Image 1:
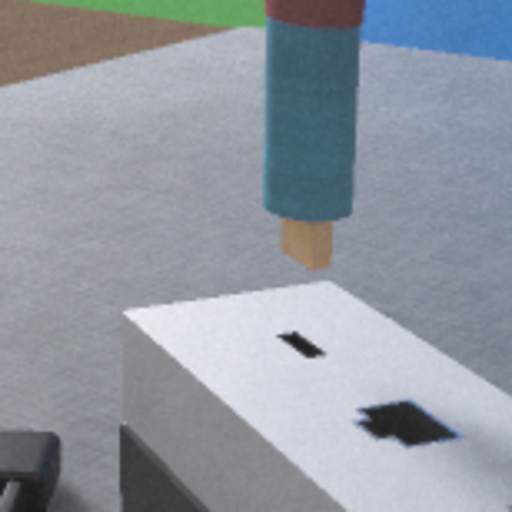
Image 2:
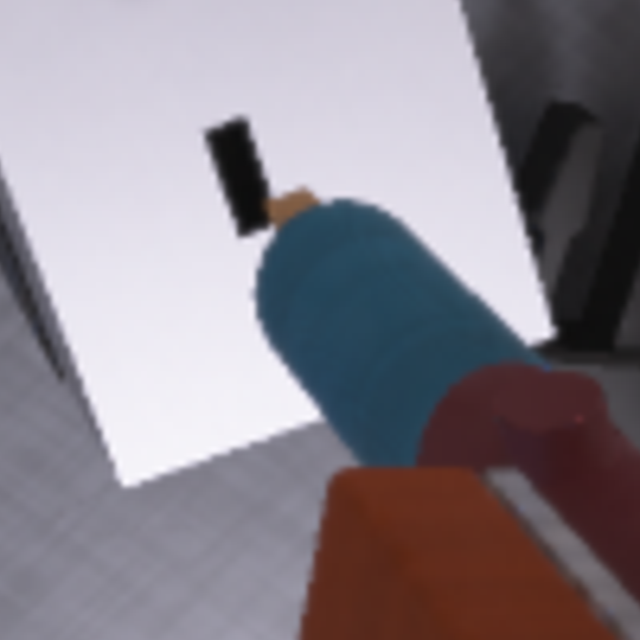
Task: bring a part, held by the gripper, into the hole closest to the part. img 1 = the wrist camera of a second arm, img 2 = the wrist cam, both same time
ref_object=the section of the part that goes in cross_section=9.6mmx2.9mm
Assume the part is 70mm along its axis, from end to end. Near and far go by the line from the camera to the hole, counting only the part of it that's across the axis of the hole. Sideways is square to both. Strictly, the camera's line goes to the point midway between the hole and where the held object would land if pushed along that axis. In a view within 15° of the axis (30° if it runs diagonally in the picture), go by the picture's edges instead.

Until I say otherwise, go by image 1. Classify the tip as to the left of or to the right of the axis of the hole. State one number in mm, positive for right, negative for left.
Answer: 0.1

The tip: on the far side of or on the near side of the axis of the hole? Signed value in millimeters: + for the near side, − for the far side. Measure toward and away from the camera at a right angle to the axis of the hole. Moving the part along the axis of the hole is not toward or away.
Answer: 0.0
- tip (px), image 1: (305, 259)
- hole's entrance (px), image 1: (301, 344)
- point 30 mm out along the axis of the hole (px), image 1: (308, 134)
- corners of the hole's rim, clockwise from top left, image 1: (275, 334), (296, 331), (328, 355), (307, 358)
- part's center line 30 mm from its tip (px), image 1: (312, 38)
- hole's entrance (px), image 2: (242, 178)
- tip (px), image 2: (301, 247)
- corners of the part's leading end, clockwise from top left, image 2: (264, 201), (303, 186), (337, 292), (299, 306)
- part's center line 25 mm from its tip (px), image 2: (459, 426)
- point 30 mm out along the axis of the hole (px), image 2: (406, 366)
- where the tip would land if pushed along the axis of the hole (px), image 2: (240, 177)
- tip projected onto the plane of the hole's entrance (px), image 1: (302, 344)

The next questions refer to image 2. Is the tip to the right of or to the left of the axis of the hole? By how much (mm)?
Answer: left, 0.1 mm
